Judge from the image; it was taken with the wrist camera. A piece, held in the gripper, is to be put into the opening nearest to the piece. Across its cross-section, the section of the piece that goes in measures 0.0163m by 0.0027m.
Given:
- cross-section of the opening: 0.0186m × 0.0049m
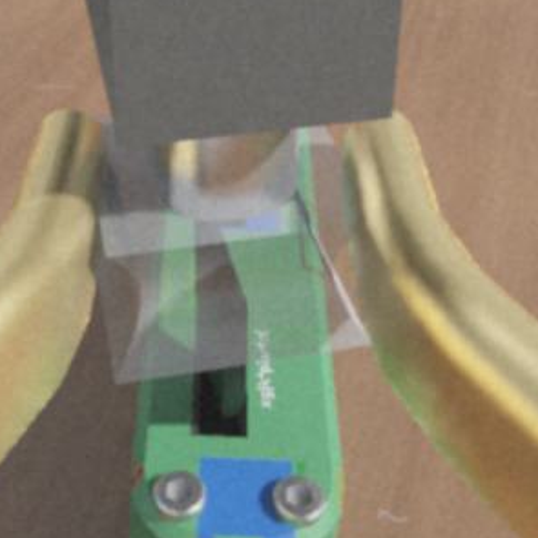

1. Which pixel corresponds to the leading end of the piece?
(220, 385)

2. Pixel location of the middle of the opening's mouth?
(220, 367)

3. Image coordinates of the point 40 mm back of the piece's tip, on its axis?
(218, 85)

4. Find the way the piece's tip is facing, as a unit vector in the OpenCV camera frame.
[0.00, 0.88, 0.47]

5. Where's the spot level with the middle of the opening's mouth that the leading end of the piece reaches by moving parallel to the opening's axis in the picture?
(219, 396)

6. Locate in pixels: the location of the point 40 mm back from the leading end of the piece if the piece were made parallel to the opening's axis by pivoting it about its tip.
(244, 108)

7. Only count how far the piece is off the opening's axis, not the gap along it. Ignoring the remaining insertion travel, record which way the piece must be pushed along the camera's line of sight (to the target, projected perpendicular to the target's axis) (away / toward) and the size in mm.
Away, 4.4 mm

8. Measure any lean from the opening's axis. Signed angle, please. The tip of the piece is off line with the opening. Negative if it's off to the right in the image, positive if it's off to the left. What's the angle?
-4.1°

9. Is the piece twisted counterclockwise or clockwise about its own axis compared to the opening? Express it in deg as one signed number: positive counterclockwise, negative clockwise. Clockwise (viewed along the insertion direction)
12.3

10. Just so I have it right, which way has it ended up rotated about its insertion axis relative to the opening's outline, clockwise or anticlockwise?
Anticlockwise

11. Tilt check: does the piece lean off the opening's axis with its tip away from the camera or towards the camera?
Towards

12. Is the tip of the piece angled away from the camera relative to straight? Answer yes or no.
no

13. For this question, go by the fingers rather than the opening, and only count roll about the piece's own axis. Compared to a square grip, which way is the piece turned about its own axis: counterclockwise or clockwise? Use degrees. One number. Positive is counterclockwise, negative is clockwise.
12.3

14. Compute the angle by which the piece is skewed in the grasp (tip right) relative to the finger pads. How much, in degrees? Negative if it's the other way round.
0.0

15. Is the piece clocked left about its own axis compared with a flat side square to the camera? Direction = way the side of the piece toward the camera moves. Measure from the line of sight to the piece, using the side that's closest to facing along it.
No
